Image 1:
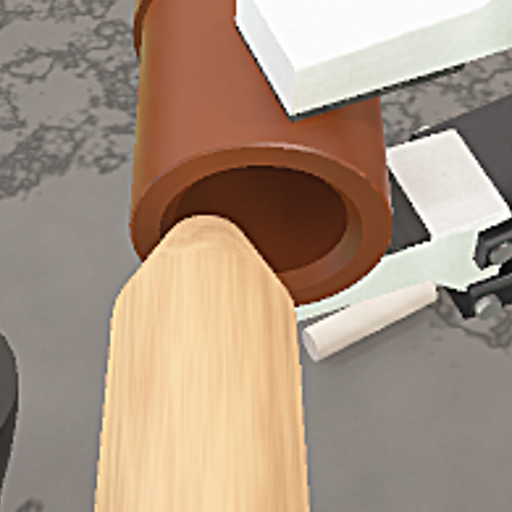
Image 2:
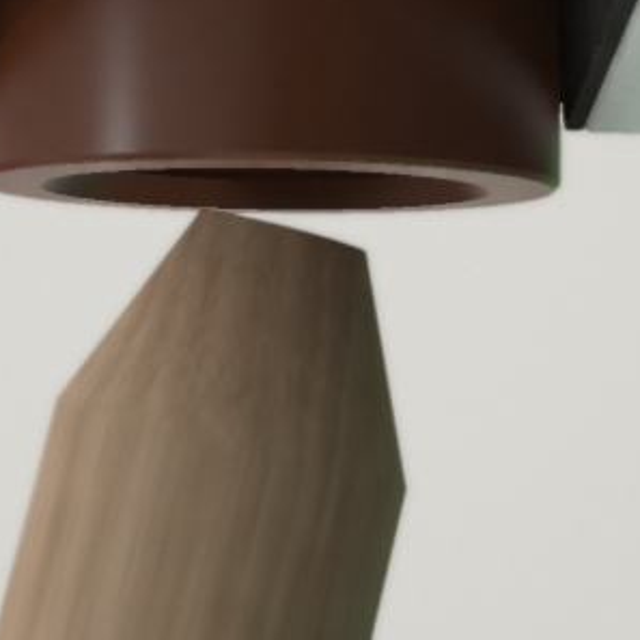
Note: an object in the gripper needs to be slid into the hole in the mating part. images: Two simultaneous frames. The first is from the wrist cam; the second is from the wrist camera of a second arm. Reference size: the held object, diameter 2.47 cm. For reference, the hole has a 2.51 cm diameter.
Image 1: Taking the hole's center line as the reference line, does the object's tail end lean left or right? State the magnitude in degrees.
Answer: 0°
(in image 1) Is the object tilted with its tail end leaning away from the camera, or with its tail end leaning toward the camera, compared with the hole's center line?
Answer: Toward
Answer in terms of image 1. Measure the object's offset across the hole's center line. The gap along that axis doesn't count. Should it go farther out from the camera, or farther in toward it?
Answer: Farther in toward the camera, 1.2 mm.
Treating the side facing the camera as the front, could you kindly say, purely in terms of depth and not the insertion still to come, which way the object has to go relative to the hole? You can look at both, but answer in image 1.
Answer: Toward the front
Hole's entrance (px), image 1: (261, 232)
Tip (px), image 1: (205, 249)
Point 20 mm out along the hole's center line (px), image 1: (263, 359)
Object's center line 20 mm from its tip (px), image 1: (204, 354)
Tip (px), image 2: (283, 231)
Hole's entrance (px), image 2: (264, 191)
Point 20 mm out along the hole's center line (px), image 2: (259, 508)
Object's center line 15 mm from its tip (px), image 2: (230, 443)
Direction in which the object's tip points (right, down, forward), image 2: [0.24, -0.96, 0.13]
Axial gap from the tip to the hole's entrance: 2.0 mm
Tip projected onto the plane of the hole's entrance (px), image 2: (283, 202)
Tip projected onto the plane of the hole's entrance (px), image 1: (205, 237)
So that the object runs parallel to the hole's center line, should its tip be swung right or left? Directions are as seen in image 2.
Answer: Left
